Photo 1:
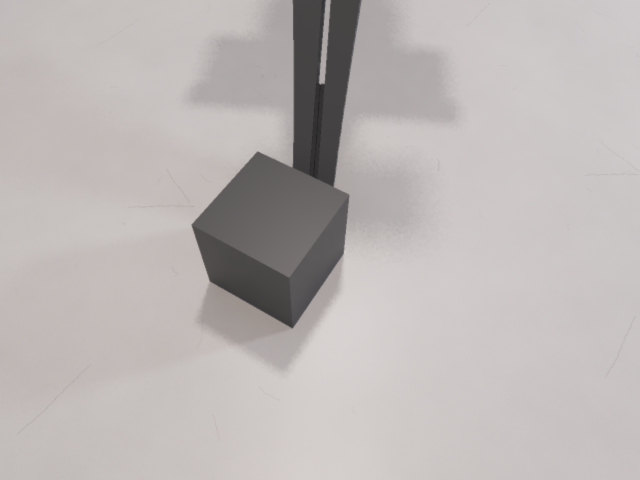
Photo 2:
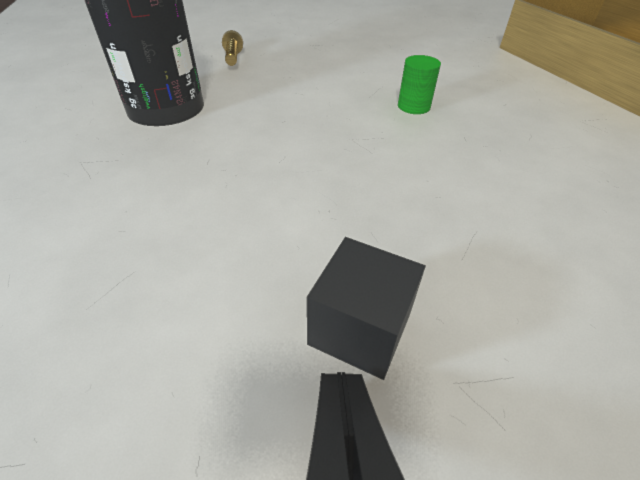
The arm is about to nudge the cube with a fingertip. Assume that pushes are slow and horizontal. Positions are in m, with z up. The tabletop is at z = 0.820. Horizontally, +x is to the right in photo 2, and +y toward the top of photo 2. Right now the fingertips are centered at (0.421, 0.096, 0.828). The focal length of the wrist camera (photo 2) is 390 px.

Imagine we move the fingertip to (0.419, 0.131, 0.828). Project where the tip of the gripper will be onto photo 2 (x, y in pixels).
(334, 318)

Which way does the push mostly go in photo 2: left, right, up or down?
up

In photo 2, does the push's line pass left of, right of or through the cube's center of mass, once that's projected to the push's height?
Left of it

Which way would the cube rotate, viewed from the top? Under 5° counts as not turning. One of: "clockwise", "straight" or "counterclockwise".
clockwise
